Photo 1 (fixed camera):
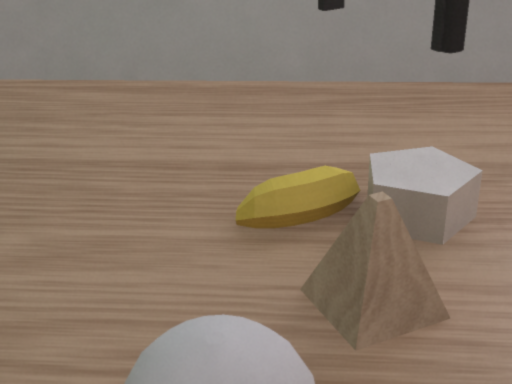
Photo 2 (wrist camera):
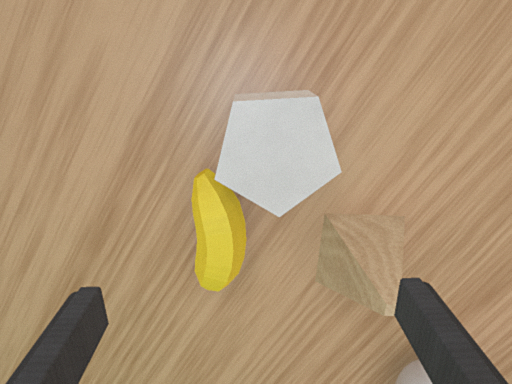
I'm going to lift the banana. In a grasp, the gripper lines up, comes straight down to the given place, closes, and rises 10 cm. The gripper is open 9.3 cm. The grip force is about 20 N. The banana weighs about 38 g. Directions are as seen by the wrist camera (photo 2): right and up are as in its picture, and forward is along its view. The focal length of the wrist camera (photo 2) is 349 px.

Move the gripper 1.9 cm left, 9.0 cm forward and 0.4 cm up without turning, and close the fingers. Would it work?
No
